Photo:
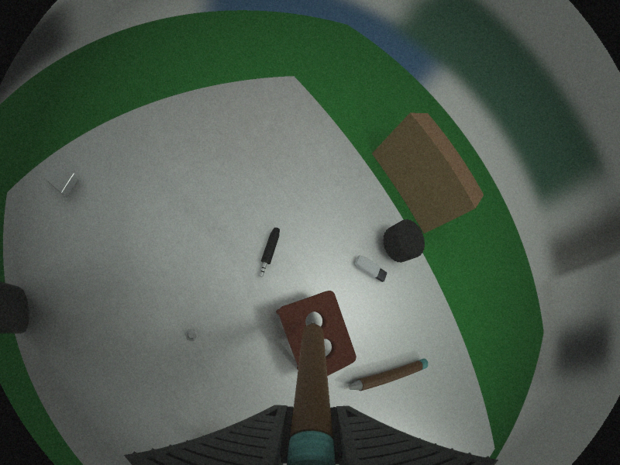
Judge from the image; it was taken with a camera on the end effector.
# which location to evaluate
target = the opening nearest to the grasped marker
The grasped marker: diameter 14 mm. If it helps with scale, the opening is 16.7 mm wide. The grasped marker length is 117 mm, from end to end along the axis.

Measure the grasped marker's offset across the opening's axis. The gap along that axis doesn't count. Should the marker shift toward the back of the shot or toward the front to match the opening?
Toward the back
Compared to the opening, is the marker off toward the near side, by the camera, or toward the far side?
Toward the near side, 6.0 mm.
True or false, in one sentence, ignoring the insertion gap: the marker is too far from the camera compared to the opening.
False, it is not too far from the camera.
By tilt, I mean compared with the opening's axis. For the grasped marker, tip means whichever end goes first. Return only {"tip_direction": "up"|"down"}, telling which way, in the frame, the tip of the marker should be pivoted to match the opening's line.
{"tip_direction": "down"}
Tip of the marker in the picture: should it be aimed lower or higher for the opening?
lower
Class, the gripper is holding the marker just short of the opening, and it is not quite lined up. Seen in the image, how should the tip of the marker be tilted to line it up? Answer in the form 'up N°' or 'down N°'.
down 23°
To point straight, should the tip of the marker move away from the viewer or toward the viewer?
toward
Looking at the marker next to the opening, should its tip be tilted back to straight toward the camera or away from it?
Its tip should be tilted back toward the camera.
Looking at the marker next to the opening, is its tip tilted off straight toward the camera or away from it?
Its tip is tilted off away from the camera.
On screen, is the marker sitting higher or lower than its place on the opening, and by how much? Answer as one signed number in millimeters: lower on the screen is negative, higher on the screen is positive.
-1.3 mm
